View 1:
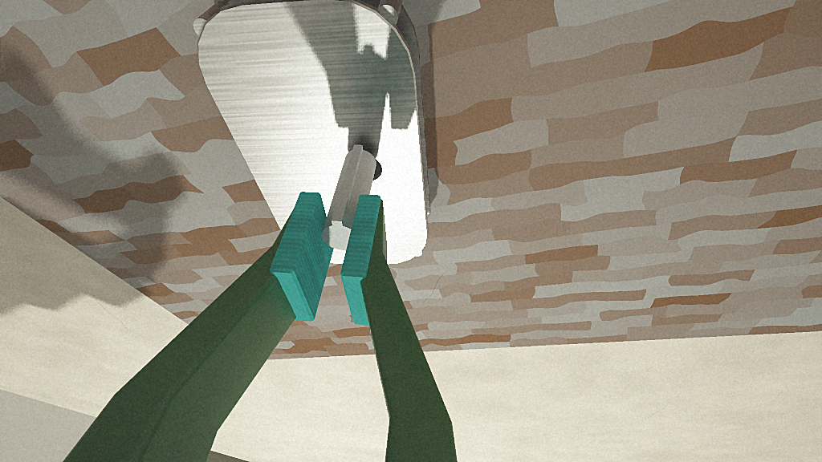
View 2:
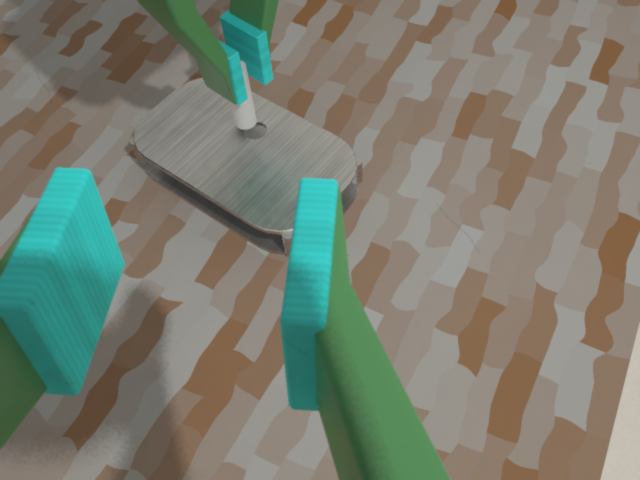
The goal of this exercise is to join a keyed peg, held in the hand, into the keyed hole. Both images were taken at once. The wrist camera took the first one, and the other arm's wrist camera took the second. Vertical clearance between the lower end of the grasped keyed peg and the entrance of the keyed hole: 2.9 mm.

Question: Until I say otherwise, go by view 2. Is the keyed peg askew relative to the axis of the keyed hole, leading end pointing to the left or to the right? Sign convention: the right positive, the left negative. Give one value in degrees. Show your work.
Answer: Leading end at (245, 121)
10 mm back along its center line: (242, 104)
If it were straight, that would be at (242, 104)
The difference has a component of 0.0 px to the right
At about 2.45 px/mm, that's 0.0 / 2.45 = 0.0 mm
Its rear end leans asin(0.0 / 10) = 0° that way
So: 0
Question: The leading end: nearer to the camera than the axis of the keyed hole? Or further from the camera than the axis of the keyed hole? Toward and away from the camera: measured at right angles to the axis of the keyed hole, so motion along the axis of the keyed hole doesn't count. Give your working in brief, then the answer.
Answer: View 2: leading end at (245, 121), keyed hole at (255, 130)
View 1: leading end at (360, 162), keyed hole at (365, 168)
Let g be the gap along the axis, d the offset away from view 2's camera, and s the offset to the right in view 2
s ≈ -3.3 mm
In view 2 it looks 4.4 mm out along the axis: 0.7 g + 0.71 d + 0.01 s = 4.4
In view 1 it looks -1.4 mm out along the axis: 0.65 g - 0.72 d + 0.26 s = -1.4
Solving: g = 2.9 mm, d = 3.4 mm
So: further
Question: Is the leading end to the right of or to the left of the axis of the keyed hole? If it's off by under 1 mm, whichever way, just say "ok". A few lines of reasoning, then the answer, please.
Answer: Leading end at (245, 121), keyed hole at (255, 130)
Gap along the axis ≈ 2.9 mm
Pushed straight in, it lands at (246, 126)
Its miss has a component of 7.7 px to the left
Scale that way ≈ 2.36 px/mm
Offset = 7.7 / 2.36 = 3.3 mm
So: left
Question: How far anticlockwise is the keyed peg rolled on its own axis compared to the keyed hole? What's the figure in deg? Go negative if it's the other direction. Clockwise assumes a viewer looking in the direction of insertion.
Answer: -4
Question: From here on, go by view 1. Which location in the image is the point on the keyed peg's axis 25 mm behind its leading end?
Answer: (344, 225)
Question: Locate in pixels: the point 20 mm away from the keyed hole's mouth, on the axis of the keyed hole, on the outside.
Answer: (354, 215)
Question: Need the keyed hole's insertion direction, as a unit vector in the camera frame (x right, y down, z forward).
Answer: [0.08, -0.75, 0.66]
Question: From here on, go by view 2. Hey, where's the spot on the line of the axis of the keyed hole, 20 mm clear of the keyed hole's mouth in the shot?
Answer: (248, 95)
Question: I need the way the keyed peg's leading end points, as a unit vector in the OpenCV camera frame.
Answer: [0.06, 0.56, 0.82]
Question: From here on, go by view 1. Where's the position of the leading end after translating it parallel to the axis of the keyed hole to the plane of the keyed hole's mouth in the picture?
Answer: (362, 156)
